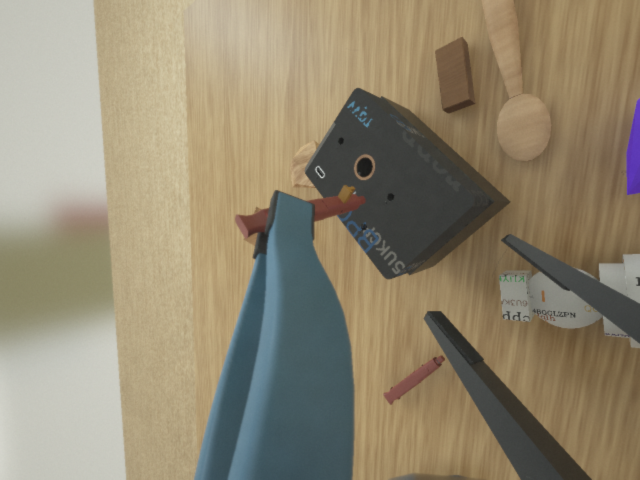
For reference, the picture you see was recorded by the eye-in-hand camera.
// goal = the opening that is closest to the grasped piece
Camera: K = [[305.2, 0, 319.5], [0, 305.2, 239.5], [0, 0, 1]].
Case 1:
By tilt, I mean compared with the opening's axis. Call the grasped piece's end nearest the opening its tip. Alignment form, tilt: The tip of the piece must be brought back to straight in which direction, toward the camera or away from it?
The tip must be brought back 7.6° away from the camera.
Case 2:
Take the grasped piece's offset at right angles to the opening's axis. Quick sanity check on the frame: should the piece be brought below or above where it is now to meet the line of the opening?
Above
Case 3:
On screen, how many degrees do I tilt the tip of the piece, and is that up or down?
9.2°, down
